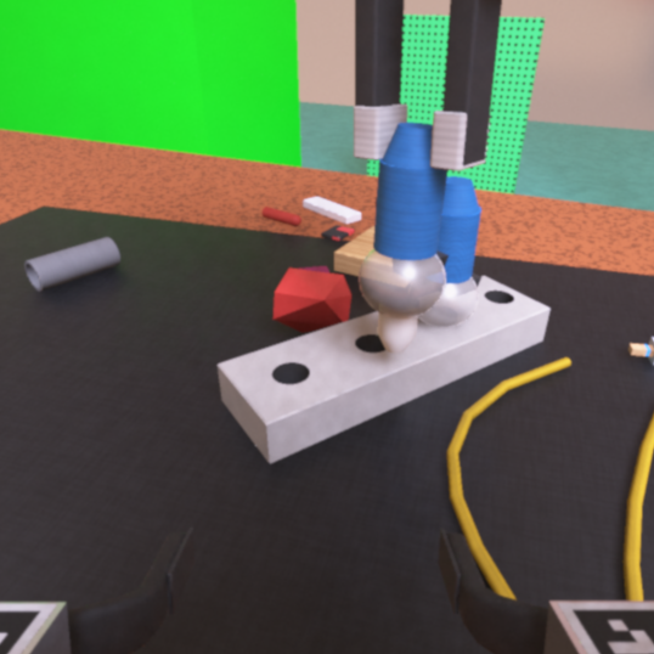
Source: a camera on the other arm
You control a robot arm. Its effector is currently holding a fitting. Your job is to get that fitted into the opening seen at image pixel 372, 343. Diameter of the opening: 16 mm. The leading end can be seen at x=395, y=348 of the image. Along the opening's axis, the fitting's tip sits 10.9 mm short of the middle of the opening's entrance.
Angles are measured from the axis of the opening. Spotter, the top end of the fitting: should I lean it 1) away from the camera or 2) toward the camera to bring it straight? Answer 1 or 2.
2
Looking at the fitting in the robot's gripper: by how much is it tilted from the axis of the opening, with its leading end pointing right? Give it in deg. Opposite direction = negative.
-2
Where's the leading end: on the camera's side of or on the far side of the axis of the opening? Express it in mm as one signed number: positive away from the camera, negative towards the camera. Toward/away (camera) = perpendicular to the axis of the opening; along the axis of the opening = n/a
-19.7
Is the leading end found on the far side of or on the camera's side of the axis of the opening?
Camera's side
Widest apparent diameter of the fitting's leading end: 20 px
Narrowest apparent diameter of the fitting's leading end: 10 px
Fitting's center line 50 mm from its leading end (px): x=406, y=232
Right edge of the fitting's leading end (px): x=404, y=349
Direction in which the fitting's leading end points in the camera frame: [-0.05, 0.87, 0.49]
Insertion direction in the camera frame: [-0.02, 0.86, 0.52]
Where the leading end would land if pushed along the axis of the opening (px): x=393, y=369
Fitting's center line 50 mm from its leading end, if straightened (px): x=402, y=234
